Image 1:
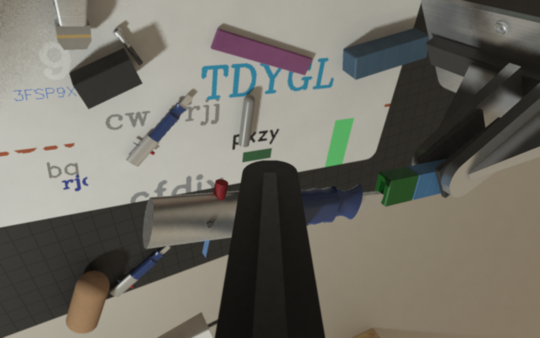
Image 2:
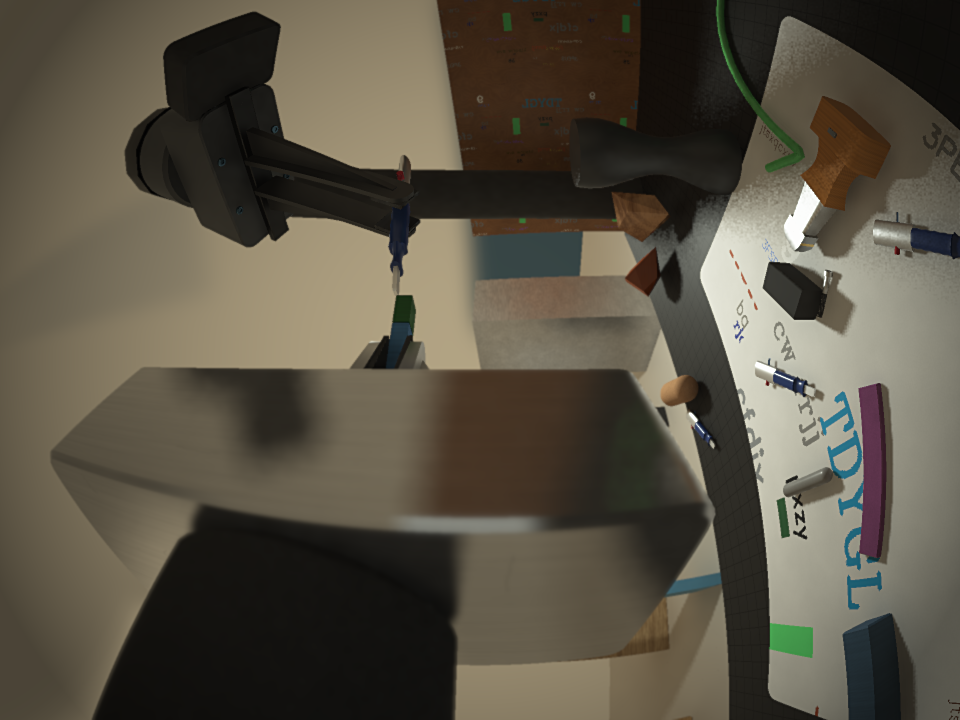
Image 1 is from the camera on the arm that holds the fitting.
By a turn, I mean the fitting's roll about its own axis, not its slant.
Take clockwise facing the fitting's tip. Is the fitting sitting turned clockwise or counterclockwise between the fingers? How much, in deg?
Counterclockwise, 5°

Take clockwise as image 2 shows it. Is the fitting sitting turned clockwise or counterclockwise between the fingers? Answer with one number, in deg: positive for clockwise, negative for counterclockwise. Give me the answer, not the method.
-5
